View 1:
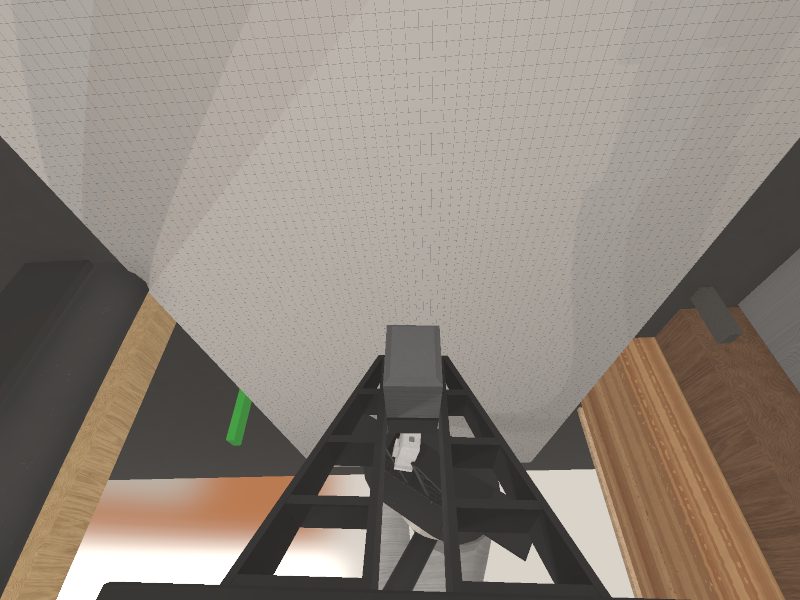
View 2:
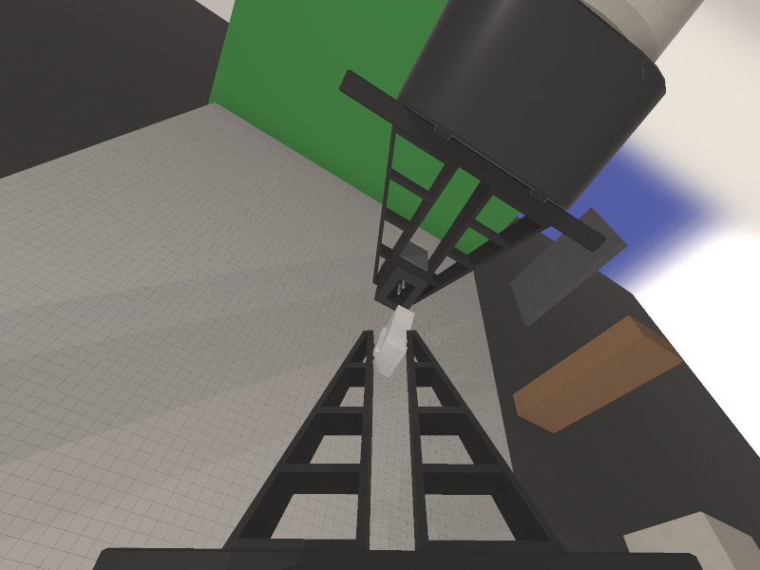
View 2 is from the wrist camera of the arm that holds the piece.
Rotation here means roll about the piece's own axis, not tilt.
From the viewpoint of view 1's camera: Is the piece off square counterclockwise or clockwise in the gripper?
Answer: Counterclockwise

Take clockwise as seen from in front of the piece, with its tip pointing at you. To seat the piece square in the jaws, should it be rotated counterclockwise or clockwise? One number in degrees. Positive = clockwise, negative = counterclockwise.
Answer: 25.8
